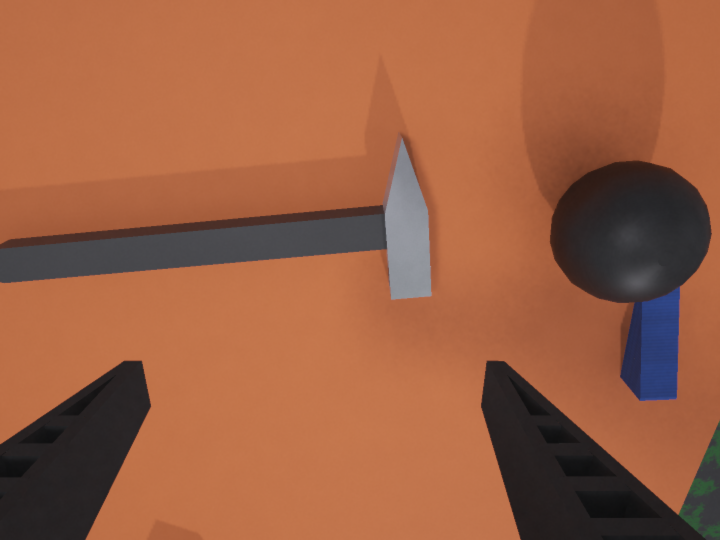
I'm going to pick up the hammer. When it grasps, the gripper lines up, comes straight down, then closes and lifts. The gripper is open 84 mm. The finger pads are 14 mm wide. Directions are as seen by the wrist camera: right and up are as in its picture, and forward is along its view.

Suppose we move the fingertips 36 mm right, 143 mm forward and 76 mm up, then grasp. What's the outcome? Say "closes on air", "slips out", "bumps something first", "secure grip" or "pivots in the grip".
secure grip

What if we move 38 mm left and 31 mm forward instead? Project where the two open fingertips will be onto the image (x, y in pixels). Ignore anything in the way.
[69, 360] and [338, 360]

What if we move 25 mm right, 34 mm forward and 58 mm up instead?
[272, 176] and [536, 177]
